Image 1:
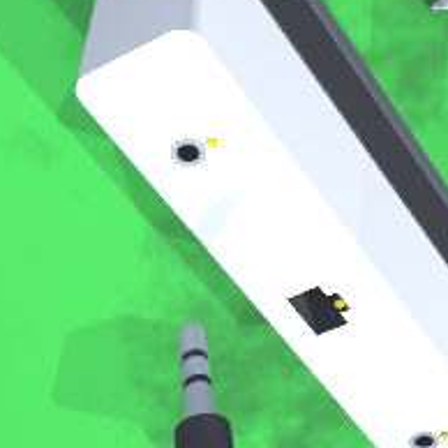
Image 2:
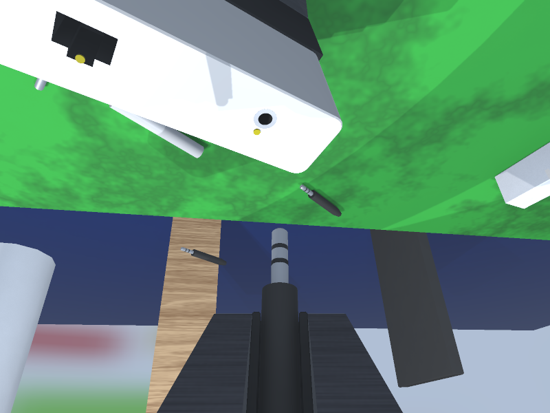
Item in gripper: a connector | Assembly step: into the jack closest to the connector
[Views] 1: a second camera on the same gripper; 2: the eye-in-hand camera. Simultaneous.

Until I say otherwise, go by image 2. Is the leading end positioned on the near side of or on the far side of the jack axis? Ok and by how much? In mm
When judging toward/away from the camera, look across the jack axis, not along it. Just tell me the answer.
2.8 mm to the far side
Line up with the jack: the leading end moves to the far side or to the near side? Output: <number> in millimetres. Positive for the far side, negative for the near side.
-2.8
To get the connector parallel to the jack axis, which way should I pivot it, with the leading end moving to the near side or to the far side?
Far side
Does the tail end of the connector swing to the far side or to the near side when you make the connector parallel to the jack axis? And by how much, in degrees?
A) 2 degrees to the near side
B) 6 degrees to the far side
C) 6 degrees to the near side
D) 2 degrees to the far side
A
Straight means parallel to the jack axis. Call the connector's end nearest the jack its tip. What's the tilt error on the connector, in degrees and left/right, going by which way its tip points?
7° right
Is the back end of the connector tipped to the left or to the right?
left
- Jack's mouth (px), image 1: (188, 152)
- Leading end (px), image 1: (191, 329)
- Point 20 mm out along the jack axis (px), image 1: (183, 245)
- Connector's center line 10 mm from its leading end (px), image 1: (199, 399)
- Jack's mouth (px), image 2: (265, 119)
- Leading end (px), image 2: (279, 231)
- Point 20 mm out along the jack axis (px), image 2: (273, 169)
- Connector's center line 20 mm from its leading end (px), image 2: (279, 320)
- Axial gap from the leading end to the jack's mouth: 36.5 mm
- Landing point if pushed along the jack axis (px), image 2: (263, 127)
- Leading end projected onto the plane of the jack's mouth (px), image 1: (198, 142)
